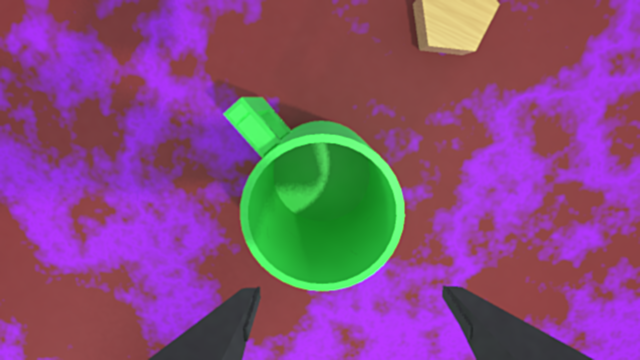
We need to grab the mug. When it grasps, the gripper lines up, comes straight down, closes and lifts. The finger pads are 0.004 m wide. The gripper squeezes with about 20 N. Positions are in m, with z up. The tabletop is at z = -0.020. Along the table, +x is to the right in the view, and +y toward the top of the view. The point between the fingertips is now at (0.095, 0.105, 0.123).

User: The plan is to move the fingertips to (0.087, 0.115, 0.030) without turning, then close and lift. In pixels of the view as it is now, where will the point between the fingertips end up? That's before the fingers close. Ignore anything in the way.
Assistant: (324, 192)

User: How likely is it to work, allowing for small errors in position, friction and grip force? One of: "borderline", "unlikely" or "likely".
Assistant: unlikely

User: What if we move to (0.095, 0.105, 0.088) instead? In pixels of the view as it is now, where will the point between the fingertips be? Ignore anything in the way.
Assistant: (344, 248)

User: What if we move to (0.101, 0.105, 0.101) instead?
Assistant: (361, 262)

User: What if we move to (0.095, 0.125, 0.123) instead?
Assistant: (352, 235)

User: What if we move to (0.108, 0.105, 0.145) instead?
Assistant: (403, 331)
